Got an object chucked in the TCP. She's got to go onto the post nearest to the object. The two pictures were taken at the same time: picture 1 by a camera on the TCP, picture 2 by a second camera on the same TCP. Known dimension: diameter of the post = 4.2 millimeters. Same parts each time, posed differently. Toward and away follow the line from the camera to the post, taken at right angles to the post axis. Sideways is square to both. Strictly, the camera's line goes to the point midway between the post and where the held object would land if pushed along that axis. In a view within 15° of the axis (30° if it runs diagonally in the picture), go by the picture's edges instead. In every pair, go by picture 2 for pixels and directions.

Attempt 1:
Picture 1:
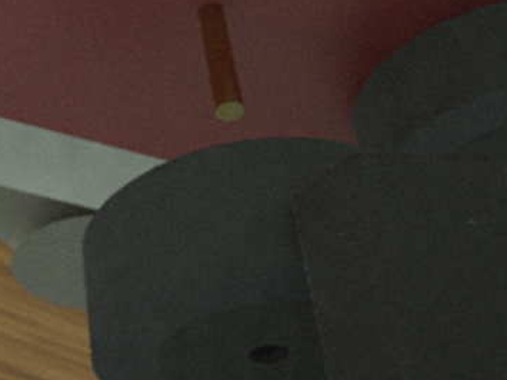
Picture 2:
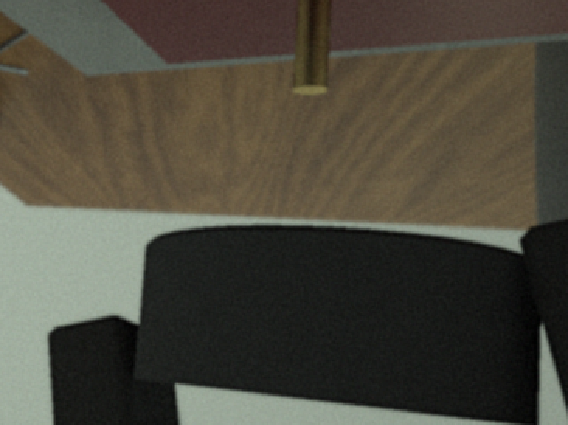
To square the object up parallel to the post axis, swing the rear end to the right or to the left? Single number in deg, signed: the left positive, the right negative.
-1
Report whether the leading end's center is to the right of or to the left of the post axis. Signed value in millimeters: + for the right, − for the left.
2.9
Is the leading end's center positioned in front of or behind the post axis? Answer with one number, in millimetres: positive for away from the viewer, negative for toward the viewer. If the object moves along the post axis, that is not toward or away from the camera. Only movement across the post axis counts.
-1.0
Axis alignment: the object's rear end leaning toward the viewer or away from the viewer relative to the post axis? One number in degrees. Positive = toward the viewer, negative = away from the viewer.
2

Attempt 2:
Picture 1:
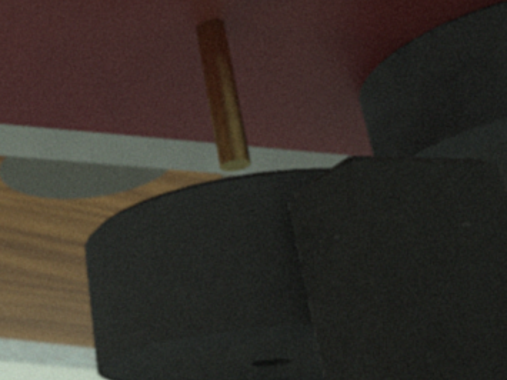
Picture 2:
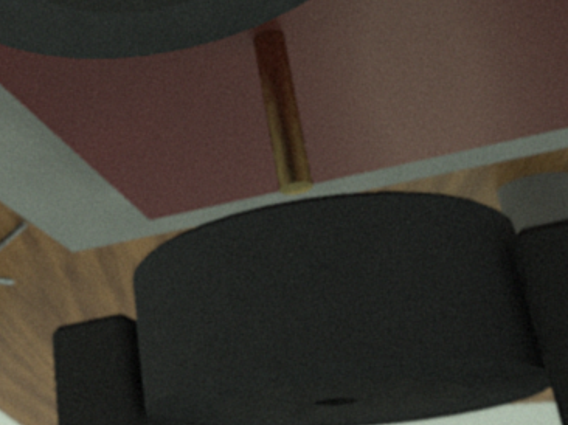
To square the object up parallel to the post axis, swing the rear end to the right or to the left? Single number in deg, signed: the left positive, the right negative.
0
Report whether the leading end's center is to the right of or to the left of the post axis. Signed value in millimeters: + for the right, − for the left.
0.0
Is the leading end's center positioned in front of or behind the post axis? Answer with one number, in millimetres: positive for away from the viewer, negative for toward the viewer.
0.0
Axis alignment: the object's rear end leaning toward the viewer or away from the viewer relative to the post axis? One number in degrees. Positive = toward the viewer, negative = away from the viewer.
0

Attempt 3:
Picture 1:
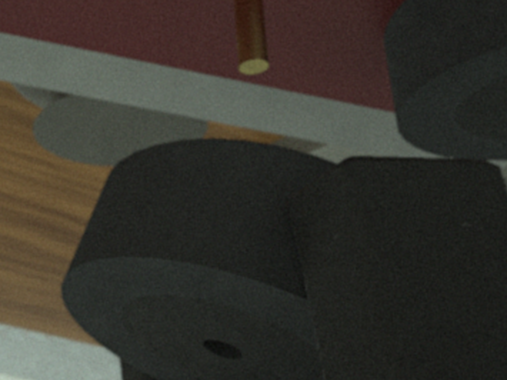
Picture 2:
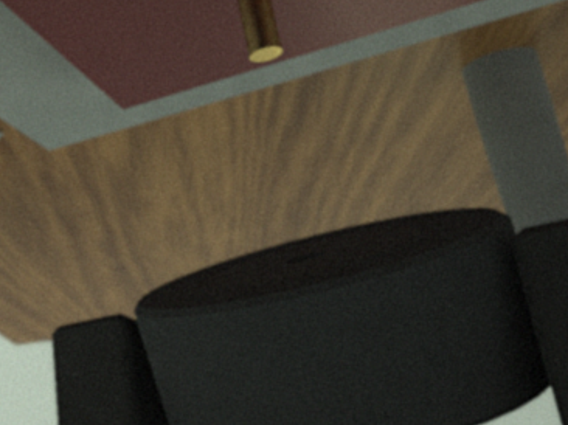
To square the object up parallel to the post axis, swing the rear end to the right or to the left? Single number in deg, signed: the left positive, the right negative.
5
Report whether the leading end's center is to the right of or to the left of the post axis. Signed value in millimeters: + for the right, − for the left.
-0.6
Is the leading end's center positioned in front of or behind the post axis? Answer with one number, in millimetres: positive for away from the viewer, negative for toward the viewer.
1.7
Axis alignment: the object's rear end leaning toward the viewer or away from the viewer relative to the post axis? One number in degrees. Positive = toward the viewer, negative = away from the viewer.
-20

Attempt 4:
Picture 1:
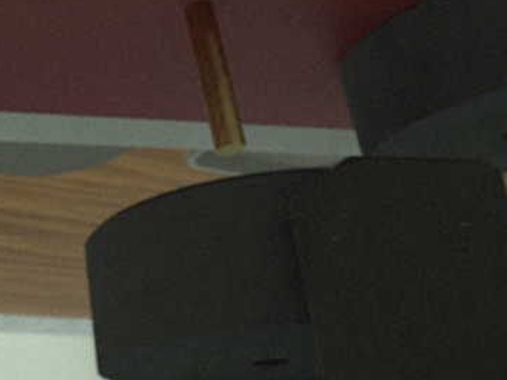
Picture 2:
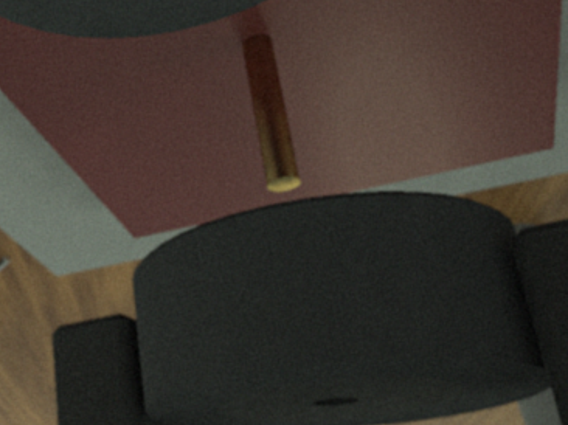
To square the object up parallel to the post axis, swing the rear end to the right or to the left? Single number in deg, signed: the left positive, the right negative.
-1
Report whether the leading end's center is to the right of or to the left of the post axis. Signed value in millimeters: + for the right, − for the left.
1.3
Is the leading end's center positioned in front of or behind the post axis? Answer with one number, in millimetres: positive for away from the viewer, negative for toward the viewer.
-0.9
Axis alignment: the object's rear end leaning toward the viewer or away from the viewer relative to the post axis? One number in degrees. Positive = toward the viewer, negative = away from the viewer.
-4

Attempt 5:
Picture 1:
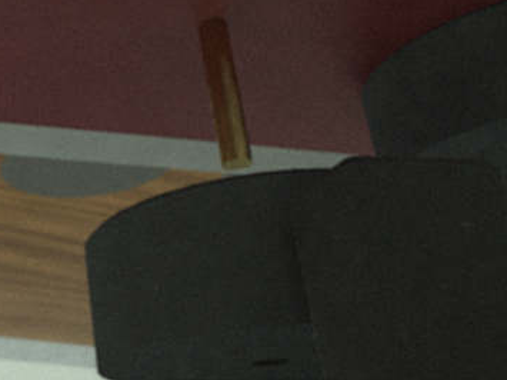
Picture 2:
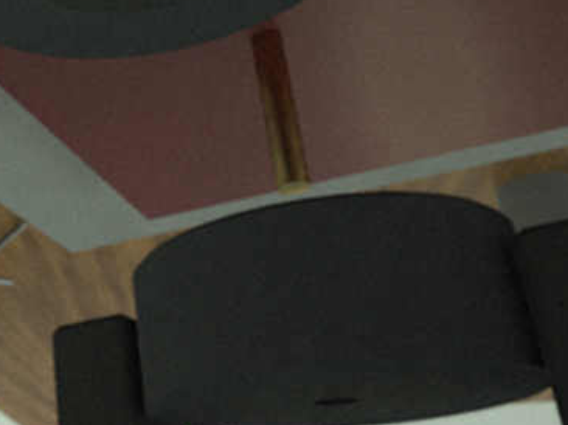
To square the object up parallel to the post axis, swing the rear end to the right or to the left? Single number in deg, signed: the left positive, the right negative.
0
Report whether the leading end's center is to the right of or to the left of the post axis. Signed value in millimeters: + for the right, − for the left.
0.2
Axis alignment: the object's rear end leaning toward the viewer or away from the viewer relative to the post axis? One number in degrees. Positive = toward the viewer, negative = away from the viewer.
0

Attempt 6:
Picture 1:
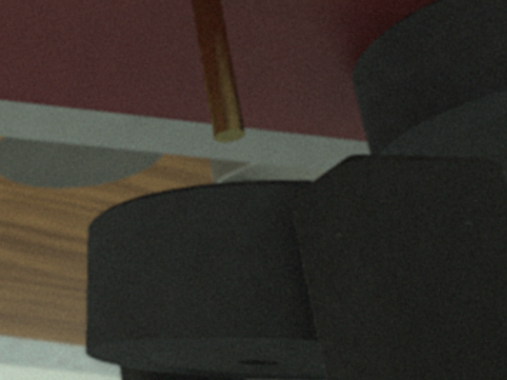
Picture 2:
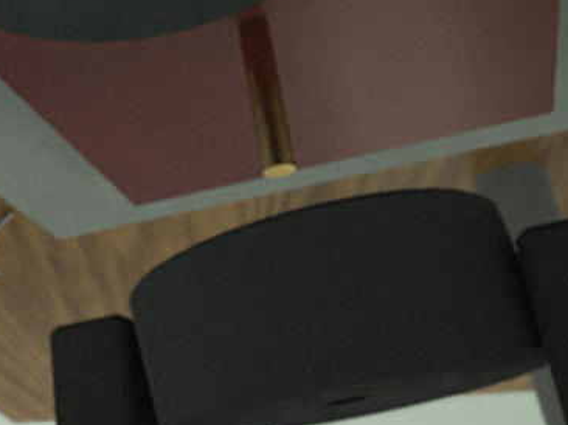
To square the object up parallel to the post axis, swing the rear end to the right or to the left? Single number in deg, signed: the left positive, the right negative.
7
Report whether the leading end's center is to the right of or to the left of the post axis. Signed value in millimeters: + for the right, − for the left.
0.6
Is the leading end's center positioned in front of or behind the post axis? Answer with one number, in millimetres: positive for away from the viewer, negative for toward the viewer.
-2.0
